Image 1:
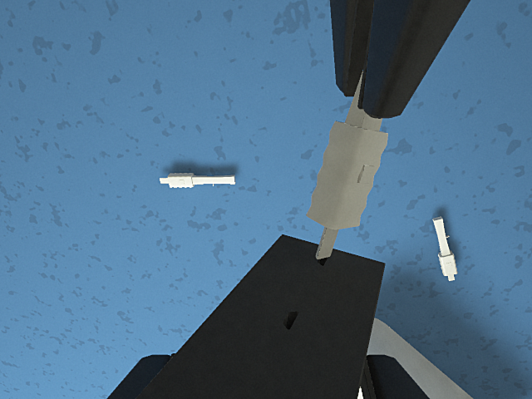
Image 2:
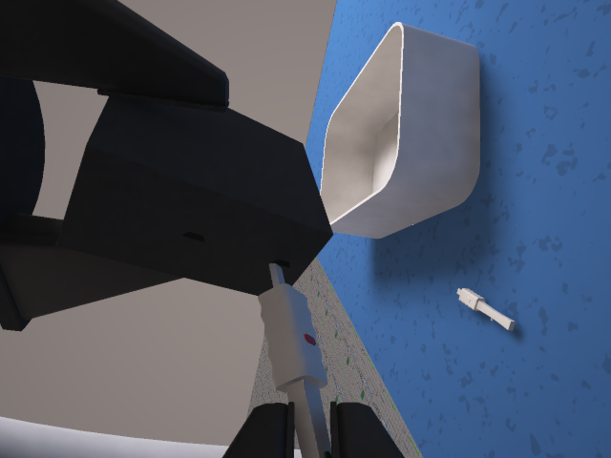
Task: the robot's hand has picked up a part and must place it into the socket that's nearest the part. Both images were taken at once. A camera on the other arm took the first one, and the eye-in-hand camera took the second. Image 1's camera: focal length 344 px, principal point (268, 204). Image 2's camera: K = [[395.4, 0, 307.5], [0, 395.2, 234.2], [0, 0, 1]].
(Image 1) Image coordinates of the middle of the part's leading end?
(321, 256)
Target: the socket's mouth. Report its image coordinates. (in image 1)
(322, 259)
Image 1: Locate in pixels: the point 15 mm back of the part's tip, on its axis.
(343, 186)
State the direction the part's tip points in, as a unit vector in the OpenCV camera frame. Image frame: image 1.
[-0.23, 0.92, 0.31]
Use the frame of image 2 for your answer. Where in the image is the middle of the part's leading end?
(276, 266)
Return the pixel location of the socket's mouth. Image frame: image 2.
(282, 263)
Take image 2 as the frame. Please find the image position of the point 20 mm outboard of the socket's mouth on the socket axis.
(296, 340)
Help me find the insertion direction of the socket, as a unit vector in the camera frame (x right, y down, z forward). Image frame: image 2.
[-0.18, -0.66, 0.73]
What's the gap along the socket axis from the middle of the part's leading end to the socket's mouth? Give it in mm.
1.8 mm
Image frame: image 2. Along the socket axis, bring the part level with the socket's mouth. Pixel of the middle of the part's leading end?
(275, 260)
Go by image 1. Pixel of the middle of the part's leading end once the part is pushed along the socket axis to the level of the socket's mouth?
(320, 264)
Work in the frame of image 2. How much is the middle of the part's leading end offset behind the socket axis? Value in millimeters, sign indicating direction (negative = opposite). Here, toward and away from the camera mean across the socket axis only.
-1.1
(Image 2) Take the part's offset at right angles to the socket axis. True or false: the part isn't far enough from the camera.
True
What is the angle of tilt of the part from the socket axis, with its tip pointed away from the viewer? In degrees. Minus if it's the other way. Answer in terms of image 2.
-8
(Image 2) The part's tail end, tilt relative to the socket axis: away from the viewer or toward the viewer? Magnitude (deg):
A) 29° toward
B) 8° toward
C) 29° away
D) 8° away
D
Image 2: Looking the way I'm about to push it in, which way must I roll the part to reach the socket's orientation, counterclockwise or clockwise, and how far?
Counterclockwise, 27°.
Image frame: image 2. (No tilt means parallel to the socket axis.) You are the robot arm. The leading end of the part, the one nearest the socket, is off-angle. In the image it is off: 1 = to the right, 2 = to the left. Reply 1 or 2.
2
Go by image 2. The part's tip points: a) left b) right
a
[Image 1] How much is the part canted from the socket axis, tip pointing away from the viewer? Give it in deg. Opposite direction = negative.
-6
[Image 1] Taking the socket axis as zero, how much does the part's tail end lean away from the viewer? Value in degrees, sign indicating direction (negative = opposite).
6
